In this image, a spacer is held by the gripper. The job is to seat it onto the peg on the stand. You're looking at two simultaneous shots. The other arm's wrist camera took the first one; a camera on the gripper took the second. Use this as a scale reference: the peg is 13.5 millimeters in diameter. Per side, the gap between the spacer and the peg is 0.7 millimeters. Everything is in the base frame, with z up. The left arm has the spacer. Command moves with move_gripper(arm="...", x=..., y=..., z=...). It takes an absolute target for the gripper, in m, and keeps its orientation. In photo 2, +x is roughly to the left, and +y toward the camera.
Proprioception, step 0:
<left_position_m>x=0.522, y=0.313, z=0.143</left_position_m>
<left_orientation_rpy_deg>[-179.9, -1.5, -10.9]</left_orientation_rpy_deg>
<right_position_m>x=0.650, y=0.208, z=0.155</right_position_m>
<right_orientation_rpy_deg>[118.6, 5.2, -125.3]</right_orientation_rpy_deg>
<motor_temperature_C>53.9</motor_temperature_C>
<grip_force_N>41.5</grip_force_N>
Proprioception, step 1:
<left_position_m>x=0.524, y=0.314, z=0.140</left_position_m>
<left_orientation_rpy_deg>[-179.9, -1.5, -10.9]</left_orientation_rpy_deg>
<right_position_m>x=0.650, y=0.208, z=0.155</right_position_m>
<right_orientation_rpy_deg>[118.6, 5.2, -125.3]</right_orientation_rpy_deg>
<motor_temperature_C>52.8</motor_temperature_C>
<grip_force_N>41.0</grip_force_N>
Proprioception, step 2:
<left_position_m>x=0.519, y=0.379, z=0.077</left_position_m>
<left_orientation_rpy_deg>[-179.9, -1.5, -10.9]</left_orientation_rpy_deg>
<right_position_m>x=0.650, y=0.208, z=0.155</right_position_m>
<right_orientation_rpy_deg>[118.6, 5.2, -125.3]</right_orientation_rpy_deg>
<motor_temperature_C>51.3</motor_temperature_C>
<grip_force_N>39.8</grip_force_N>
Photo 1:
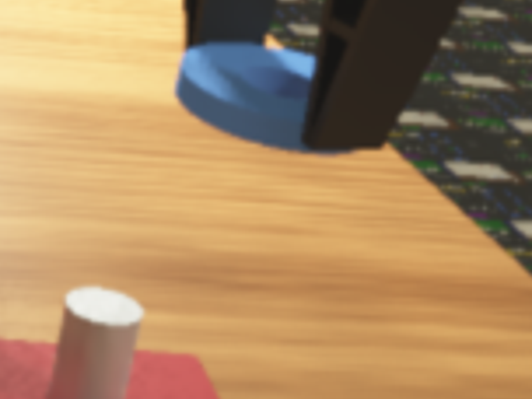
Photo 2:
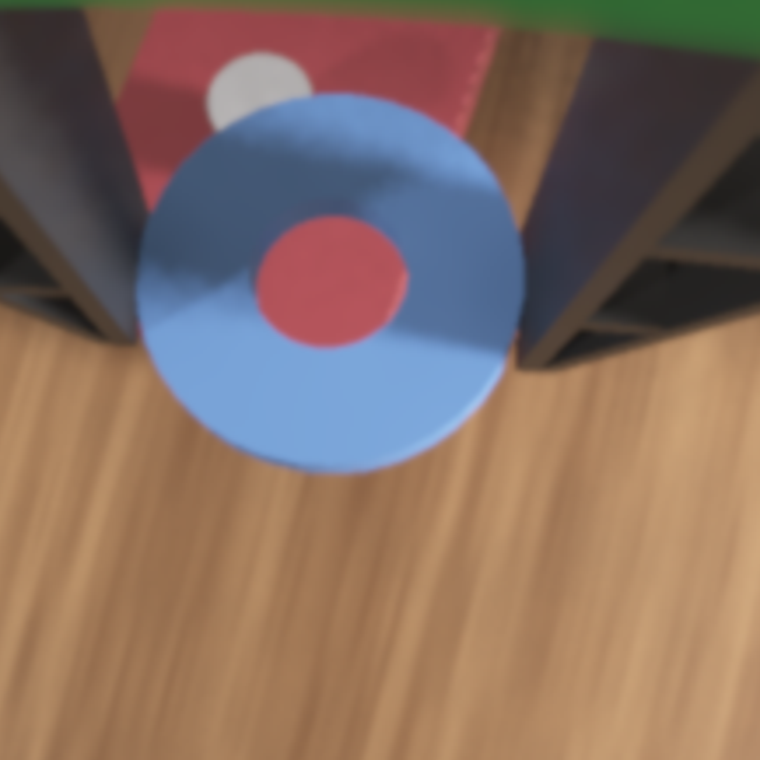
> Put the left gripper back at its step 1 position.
move_gripper(arm="left", x=0.524, y=0.314, z=0.140)
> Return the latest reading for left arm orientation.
[-179.9, -1.5, -10.9]
